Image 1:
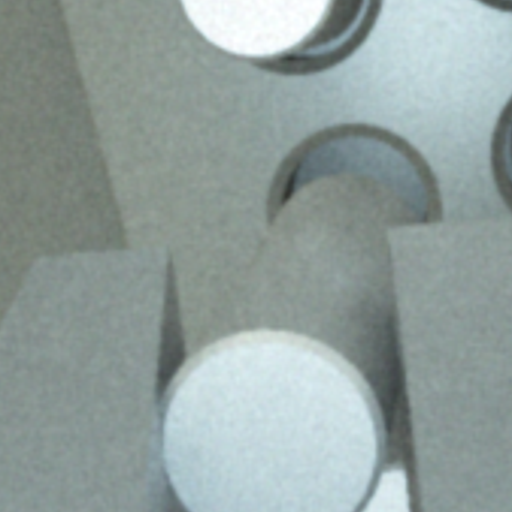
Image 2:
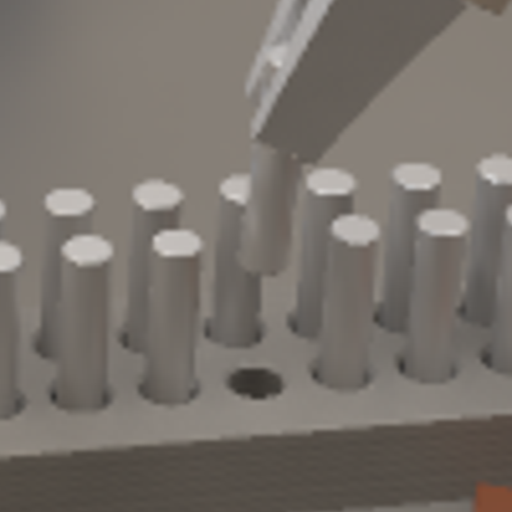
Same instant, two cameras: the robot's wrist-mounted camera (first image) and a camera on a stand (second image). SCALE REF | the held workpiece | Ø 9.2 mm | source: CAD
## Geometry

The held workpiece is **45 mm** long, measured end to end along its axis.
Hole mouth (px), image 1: [353, 211]
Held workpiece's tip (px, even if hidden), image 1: [346, 248]
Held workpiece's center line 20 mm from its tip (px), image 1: [319, 316]
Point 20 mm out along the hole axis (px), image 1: [340, 242]
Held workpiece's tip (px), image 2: [262, 263]
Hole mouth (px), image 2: [255, 378]
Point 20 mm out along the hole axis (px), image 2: [262, 289]
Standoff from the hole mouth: 25.3 mm
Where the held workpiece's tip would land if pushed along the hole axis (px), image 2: [254, 376]
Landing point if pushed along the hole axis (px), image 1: [362, 207]
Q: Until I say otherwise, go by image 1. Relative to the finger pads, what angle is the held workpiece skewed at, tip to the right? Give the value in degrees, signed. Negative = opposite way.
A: 5
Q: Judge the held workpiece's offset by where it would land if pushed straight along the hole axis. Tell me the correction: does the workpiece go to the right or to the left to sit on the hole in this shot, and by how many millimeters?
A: To the left, 0.6 millimeters
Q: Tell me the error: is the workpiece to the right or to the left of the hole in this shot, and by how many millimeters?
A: To the right, 0.6 millimeters
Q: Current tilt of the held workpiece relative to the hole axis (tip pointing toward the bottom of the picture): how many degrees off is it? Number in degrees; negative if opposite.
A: -3
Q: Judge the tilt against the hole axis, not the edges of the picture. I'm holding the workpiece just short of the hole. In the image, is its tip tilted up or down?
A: Up
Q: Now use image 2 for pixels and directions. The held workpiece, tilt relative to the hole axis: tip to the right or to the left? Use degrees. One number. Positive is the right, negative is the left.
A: -3
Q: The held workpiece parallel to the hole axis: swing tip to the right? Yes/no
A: Yes
